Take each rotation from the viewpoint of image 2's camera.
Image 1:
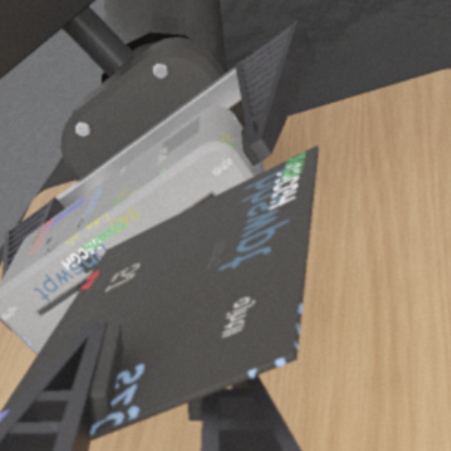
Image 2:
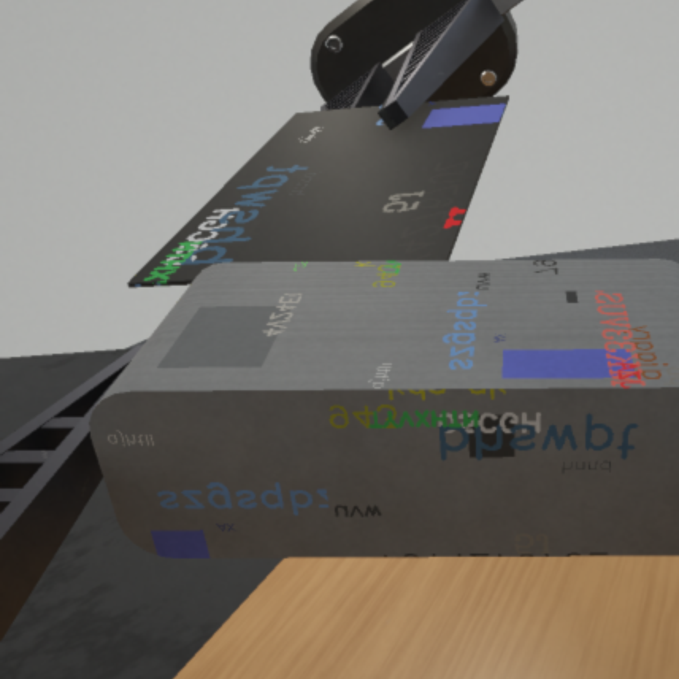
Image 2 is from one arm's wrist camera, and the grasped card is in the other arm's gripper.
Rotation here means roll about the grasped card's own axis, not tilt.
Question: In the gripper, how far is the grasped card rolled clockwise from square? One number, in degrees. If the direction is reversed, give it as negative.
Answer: +28
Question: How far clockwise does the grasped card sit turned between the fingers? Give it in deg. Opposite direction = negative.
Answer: +28
